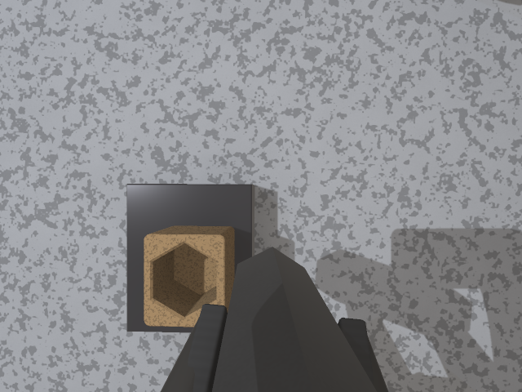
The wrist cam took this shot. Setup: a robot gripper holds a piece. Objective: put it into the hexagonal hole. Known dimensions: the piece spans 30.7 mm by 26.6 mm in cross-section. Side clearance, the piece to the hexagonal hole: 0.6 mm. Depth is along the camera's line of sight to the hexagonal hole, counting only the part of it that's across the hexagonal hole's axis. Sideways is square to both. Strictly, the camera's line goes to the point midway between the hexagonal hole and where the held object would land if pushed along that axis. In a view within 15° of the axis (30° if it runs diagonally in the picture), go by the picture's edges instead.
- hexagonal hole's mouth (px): (184,281)
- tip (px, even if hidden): (269,284)
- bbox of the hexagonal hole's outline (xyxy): [152, 245, 216, 315]
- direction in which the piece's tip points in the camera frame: [-0.02, -0.05, 1.00]
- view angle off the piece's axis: 20°
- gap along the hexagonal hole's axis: 8 mm
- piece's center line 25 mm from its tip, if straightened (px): (268,309)
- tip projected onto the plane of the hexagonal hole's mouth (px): (269,278)

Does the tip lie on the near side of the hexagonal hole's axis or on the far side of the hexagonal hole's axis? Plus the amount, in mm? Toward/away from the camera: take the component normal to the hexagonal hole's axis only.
19 mm to the near side

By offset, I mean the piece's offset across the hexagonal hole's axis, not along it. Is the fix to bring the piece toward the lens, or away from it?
Away from the lens, 19 mm.

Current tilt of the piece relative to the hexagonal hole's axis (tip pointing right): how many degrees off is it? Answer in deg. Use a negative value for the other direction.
-4

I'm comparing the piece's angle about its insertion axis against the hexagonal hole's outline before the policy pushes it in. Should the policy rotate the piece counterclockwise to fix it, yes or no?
Yes.

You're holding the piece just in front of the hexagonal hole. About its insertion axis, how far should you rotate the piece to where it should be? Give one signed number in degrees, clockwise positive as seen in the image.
-4°
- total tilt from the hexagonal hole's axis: 4°
